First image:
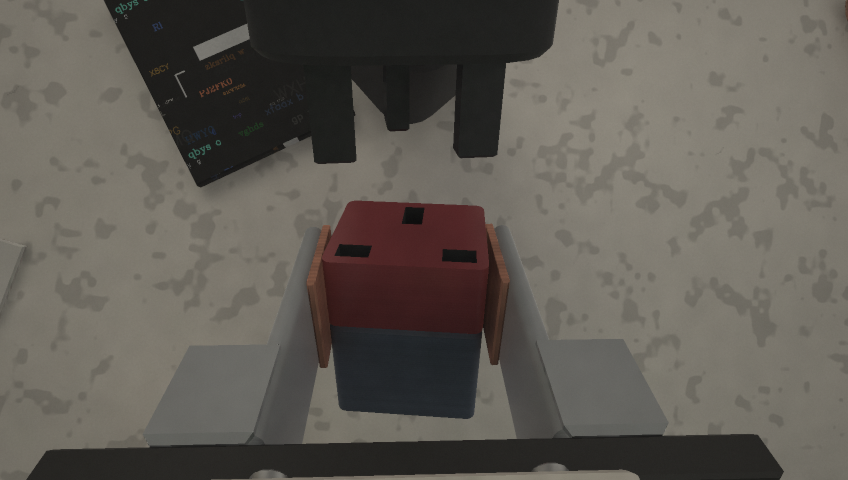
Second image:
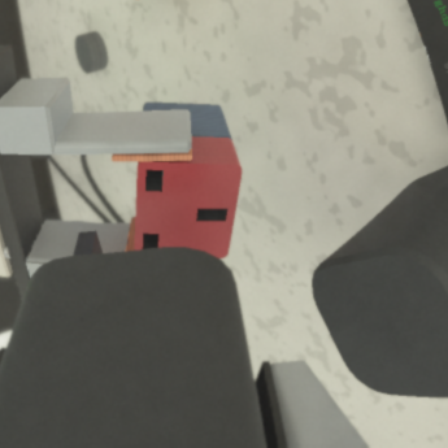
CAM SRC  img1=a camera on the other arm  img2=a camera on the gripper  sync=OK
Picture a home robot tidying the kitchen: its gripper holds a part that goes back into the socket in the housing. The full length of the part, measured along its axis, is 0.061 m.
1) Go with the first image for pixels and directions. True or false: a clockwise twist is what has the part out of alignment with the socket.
False
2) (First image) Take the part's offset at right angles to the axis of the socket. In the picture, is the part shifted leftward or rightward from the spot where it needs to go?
It's shifted leftward.
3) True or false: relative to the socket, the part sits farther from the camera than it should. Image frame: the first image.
False
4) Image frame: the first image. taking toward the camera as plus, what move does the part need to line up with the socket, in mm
-11.5 mm
